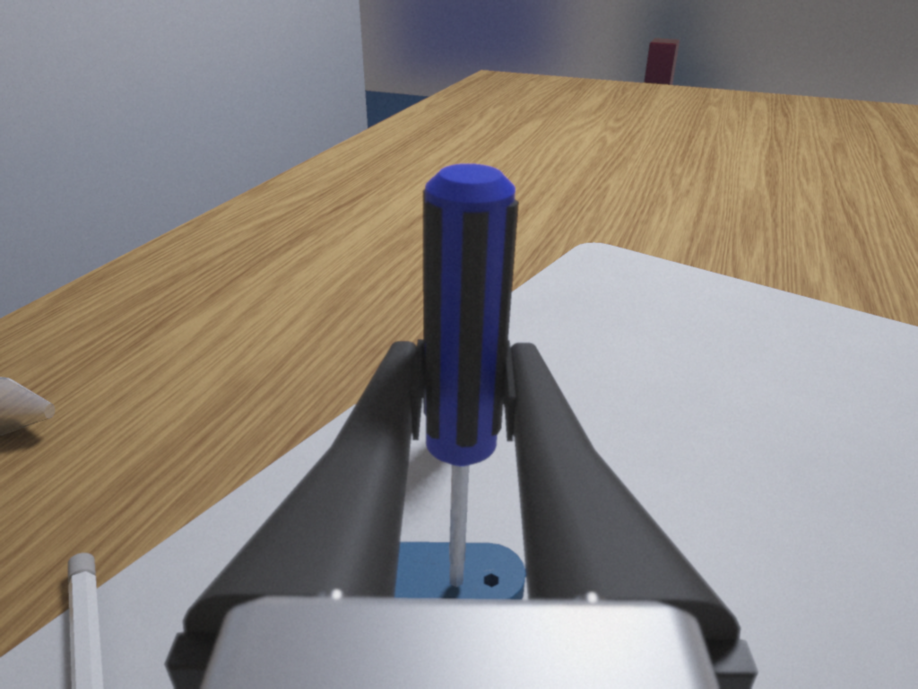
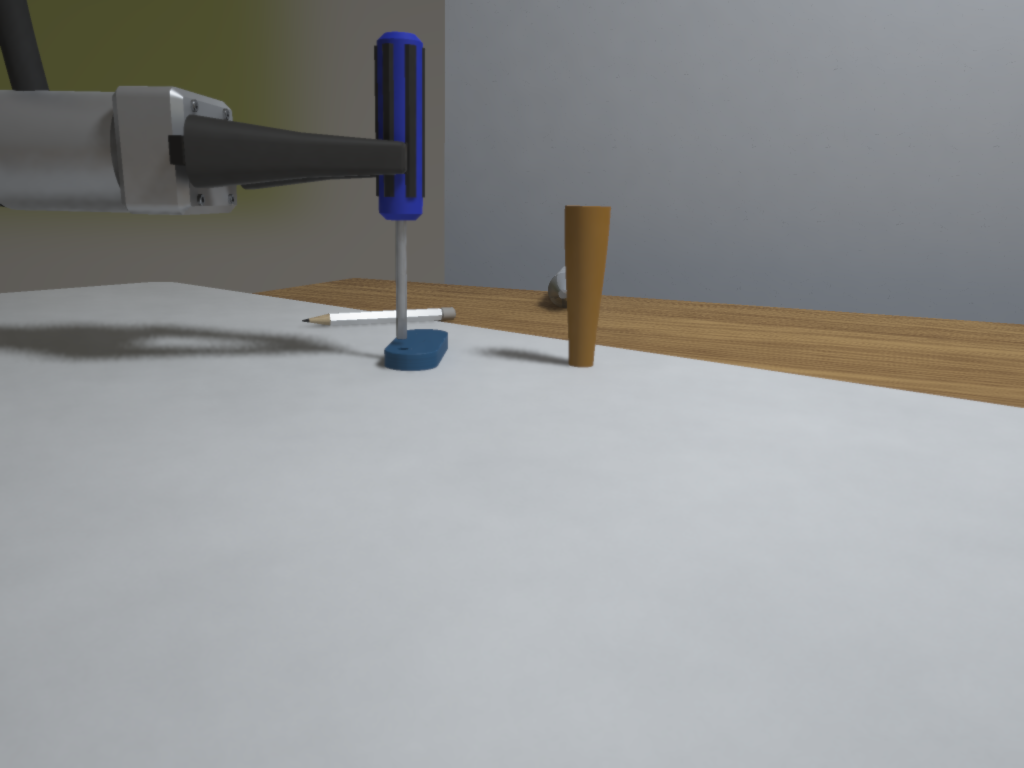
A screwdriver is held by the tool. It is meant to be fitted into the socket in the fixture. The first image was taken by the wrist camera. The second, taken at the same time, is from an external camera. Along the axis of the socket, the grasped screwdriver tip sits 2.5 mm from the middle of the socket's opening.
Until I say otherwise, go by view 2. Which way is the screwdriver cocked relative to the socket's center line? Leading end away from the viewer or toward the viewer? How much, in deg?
Away, 1°

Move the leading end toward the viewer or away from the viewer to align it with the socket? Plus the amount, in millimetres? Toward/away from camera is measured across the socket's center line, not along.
Toward, 11.4 mm

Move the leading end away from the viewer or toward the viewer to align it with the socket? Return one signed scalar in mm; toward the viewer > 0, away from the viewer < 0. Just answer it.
11.4

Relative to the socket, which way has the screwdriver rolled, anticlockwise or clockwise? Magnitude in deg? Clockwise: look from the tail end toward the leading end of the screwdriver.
0°

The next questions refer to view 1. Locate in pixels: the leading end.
[456, 581]

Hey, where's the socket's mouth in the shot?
[491, 580]

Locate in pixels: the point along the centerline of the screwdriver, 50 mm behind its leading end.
[460, 461]

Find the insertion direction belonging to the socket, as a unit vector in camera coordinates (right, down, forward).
[0.00, 0.84, 0.54]

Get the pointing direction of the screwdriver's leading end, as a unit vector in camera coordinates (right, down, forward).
[-0.03, 0.85, 0.53]

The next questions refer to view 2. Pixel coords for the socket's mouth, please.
[402, 348]

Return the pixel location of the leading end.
[401, 338]

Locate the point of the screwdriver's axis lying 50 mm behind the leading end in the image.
[400, 229]

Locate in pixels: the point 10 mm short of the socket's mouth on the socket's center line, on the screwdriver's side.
[402, 326]

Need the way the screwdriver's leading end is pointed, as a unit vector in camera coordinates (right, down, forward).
[-0.03, 0.97, 0.25]

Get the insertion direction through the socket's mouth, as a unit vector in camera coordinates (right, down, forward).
[-0.02, 0.97, 0.23]

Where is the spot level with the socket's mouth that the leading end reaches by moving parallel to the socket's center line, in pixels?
[401, 344]

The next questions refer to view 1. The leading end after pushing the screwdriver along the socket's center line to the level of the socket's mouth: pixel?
[456, 586]

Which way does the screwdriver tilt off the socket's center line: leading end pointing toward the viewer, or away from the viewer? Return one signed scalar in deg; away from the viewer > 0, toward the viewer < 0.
-1
